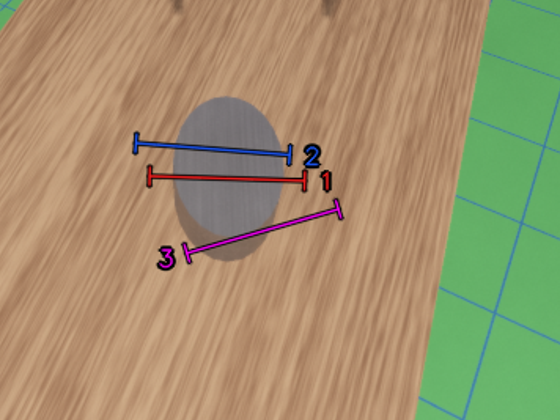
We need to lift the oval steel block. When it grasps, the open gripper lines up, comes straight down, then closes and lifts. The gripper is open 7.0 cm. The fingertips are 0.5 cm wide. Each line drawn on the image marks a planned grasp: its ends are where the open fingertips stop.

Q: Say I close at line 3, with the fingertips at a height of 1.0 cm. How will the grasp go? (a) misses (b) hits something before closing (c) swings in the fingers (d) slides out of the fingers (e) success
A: d
